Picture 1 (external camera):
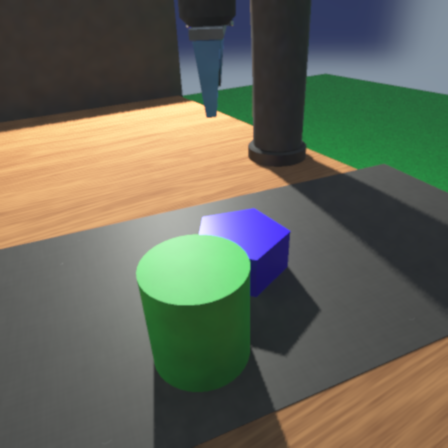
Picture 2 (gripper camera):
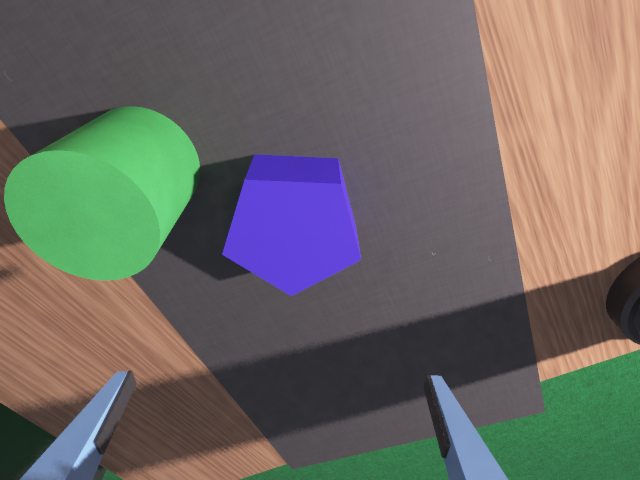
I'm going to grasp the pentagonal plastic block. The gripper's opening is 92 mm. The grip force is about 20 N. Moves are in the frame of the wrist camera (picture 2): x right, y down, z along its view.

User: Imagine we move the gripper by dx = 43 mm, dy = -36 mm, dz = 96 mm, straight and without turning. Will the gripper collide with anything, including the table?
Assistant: No

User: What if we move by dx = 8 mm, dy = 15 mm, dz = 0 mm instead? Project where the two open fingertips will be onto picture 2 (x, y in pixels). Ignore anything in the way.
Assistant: (160, 422) and (449, 426)

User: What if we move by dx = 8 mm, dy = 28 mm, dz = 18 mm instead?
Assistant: (180, 435) and (433, 438)

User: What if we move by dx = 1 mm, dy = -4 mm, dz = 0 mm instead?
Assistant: (137, 364) and (426, 368)
